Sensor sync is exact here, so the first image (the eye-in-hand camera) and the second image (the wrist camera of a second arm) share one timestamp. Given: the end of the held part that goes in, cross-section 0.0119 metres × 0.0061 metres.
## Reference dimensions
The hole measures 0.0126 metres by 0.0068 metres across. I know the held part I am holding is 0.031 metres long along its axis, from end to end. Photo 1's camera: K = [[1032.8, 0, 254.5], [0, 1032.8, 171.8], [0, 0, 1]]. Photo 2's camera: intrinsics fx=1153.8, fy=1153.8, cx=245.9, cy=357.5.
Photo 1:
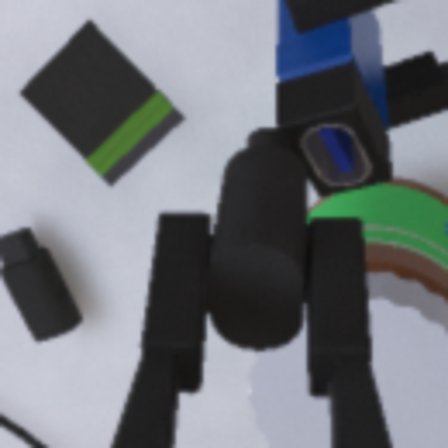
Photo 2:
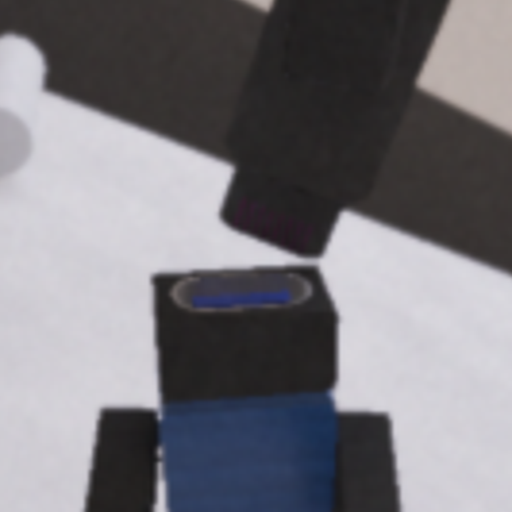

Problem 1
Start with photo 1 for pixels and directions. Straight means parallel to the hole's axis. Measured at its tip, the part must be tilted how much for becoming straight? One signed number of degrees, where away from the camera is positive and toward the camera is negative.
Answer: -19°
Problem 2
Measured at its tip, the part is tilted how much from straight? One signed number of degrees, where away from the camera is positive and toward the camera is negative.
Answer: +19°
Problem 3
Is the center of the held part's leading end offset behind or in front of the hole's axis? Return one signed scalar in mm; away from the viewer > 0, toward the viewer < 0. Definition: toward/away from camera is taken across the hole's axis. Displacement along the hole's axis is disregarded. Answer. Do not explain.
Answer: -0.8
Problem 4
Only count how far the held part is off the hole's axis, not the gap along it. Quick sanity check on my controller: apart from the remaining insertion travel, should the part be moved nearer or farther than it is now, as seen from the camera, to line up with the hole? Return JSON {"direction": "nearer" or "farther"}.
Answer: {"direction": "farther"}
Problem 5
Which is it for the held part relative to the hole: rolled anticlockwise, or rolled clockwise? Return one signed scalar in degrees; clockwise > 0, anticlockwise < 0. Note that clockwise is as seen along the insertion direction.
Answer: +19
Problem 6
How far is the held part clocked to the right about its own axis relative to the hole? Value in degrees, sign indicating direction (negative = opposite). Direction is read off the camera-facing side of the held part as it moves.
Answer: +19
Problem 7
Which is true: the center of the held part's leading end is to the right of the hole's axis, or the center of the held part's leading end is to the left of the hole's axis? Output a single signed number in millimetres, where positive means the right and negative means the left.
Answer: -9.5
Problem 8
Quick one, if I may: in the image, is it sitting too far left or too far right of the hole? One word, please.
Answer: left
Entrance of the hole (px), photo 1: (336, 155)
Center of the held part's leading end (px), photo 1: (269, 163)
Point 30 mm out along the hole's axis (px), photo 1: (344, 340)
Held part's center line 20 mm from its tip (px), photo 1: (261, 245)
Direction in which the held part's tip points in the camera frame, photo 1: [0.06, -0.51, 0.86]
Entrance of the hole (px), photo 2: (241, 290)
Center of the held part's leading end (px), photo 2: (271, 234)
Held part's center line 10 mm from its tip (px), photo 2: (304, 148)
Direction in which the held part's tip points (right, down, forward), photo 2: [-0.32, 0.80, 0.51]
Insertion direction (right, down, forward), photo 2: [0.01, 0.87, 0.50]
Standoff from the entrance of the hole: 2.0 mm
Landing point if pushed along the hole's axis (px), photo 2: (271, 251)
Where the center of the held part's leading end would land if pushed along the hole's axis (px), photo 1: (269, 153)
